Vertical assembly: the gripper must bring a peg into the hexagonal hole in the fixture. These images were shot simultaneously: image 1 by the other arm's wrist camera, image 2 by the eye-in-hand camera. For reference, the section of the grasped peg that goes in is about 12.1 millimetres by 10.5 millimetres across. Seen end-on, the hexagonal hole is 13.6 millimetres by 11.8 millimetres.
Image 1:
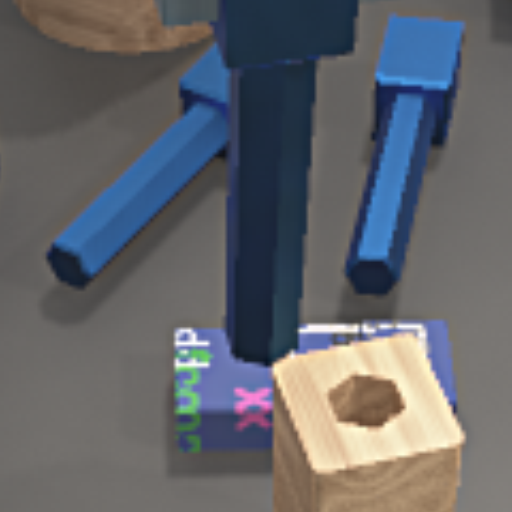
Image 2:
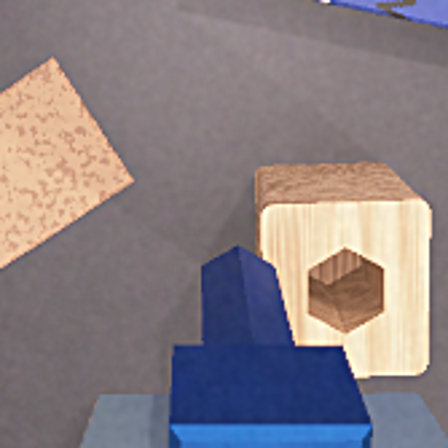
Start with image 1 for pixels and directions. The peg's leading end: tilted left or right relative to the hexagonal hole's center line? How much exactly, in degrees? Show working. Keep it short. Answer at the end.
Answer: Leading end at (261, 343)
50 mm back along its center line: (272, 68)
If it were straight, that would be at (258, 58)
The difference has a component of 14.8 px right
At about 7.45 px/mm, that's 14.8 / 7.45 = 2.0 mm
Its rear end leans asin(2.0 / 50) = 2° that way, so its leading end points left
Answer: 2 deg left
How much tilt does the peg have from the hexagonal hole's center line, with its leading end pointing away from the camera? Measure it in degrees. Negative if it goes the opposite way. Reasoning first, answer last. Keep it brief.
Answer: Leading end at (261, 343)
50 mm back along its center line: (272, 68)
If it were straight, that would be at (258, 58)
The difference has a component of 9.3 px towards the camera
At about 4.47 px/mm, that's 9.3 / 4.47 = 2.1 mm
Its rear end leans asin(2.1 / 50) = 2° that way, so its leading end points away from the camera
Answer: 2
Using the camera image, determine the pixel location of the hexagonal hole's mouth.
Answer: (365, 401)
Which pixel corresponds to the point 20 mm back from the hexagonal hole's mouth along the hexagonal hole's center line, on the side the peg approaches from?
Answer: (371, 304)
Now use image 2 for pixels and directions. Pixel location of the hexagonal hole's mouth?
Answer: (345, 291)
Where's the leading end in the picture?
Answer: (237, 285)
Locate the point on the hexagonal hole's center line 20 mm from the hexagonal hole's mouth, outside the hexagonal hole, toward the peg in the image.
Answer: (358, 320)
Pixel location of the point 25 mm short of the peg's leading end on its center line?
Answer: (244, 334)
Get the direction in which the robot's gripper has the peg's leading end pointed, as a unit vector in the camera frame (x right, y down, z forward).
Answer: [0.00, -0.34, 0.94]
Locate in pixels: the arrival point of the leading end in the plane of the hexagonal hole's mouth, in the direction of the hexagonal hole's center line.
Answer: (237, 268)
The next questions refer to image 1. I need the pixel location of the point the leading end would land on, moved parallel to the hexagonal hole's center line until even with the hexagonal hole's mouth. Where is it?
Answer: (262, 404)
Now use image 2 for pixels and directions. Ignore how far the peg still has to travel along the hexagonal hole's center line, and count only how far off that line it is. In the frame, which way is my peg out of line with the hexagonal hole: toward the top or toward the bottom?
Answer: top
